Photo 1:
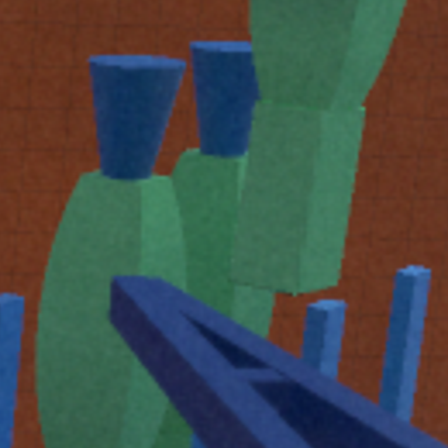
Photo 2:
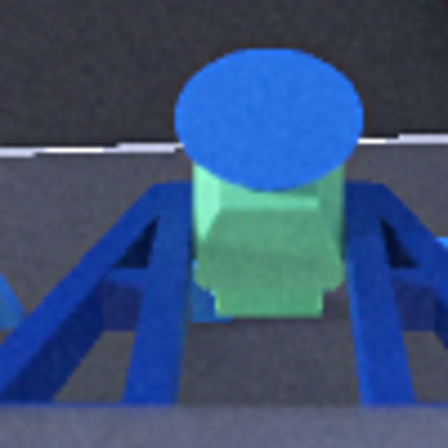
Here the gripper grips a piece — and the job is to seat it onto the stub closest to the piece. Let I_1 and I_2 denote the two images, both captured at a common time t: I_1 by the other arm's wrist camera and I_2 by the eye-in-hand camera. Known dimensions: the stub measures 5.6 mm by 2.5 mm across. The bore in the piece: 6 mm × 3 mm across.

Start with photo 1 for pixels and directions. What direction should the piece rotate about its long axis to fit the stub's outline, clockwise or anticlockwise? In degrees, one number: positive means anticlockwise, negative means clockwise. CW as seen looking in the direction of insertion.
2
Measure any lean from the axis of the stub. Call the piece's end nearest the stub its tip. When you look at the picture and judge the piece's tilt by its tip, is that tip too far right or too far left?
The tip is too far left.
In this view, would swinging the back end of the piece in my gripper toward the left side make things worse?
No
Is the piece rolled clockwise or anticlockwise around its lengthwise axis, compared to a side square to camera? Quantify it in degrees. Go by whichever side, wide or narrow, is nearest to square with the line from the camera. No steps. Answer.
24 deg clockwise
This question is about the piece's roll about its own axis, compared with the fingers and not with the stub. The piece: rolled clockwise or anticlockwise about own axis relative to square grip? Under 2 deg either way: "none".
none
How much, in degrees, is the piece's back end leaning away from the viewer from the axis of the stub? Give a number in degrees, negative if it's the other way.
1
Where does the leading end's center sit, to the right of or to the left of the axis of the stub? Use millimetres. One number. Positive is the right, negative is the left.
-5
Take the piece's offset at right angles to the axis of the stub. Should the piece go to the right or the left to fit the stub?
It should go to the right.
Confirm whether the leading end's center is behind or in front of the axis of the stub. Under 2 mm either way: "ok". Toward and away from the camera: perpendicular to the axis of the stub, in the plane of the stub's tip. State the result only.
In front
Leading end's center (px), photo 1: (283, 284)
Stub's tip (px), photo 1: (326, 304)
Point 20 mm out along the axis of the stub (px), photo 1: (347, 137)
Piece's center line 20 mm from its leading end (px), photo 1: (309, 115)
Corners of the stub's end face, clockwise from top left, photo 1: (307, 306), (325, 298), (346, 302), (327, 309)
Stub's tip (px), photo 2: (214, 256)
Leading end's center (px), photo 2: (268, 279)
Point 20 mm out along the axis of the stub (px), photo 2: (216, 226)
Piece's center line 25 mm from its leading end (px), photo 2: (268, 238)
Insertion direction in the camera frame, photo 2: [-0.04, 0.17, 0.98]
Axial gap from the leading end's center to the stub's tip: 3 mm
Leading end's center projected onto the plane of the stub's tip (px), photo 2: (267, 283)
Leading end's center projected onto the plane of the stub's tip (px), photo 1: (280, 307)
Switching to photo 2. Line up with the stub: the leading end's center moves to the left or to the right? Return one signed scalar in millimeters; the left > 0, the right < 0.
6
